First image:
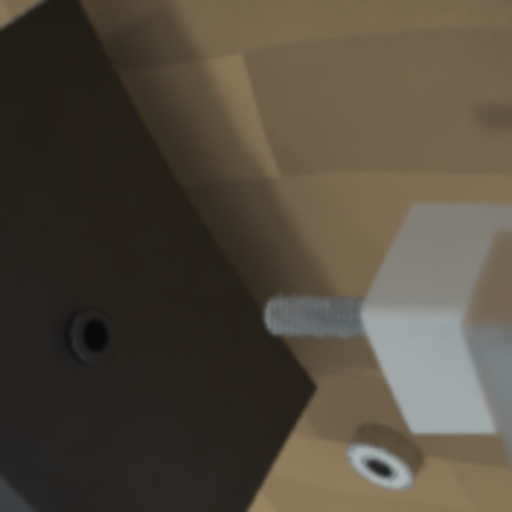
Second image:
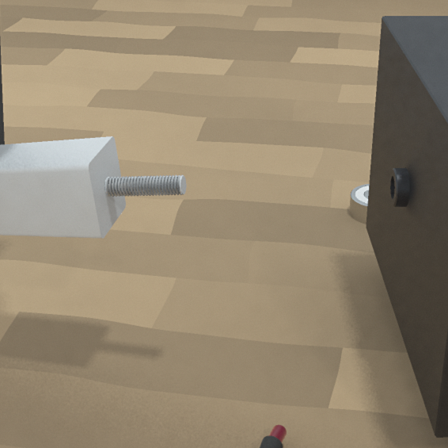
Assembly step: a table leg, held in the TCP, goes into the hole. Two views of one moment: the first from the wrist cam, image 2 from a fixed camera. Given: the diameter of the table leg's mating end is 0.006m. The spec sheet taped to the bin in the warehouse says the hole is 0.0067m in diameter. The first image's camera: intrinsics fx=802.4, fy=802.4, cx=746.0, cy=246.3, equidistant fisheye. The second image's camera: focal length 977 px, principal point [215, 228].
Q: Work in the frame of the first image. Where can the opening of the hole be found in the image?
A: [95, 335]

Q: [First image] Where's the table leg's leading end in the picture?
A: [275, 315]

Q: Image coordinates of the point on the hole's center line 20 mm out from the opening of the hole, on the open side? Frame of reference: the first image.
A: [144, 329]

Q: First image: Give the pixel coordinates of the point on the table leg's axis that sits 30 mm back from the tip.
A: [456, 318]

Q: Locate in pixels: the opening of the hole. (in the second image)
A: [392, 187]

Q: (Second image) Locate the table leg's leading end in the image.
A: [183, 184]

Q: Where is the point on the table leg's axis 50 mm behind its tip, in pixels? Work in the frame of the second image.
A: [25, 188]

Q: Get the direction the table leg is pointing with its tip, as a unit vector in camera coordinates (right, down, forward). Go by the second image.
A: [0.97, -0.01, -0.25]

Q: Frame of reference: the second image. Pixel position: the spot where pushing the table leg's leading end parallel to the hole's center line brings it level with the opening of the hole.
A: [393, 183]

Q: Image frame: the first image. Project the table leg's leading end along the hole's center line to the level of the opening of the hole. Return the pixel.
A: [86, 337]

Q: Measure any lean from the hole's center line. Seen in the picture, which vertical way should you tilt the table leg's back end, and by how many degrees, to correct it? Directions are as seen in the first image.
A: Up, 6°

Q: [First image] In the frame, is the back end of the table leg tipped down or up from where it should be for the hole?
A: down

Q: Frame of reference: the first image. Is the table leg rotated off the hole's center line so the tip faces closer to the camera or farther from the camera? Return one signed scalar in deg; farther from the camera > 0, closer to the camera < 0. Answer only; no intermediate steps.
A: -14

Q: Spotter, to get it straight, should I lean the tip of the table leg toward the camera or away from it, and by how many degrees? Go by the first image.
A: Away from the camera, 14°

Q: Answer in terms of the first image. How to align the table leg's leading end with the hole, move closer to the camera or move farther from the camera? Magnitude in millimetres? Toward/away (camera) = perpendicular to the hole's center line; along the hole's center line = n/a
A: Farther, 2.2 mm

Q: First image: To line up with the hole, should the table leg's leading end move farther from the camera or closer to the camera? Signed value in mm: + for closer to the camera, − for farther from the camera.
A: -2.2

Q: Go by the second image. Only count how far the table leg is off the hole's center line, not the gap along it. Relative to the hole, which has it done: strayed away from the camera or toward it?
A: toward
